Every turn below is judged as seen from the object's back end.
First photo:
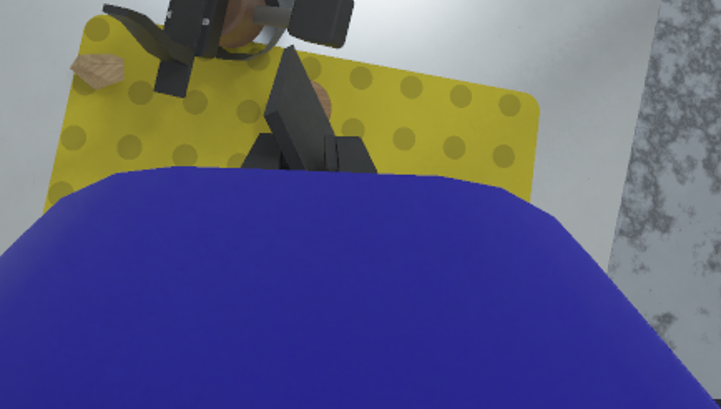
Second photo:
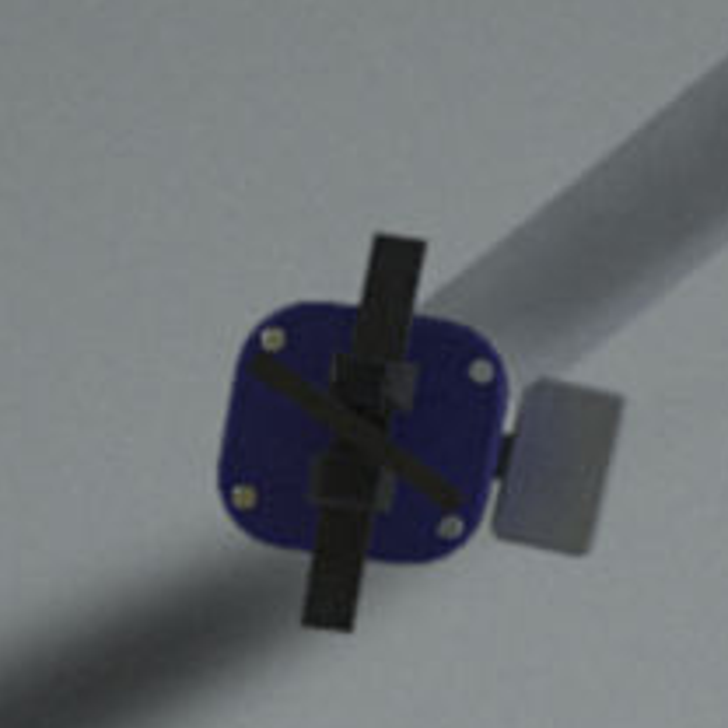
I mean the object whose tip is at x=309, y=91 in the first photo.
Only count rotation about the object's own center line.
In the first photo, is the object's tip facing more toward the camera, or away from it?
away
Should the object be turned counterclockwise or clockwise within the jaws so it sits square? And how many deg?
clockwise, 27 deg
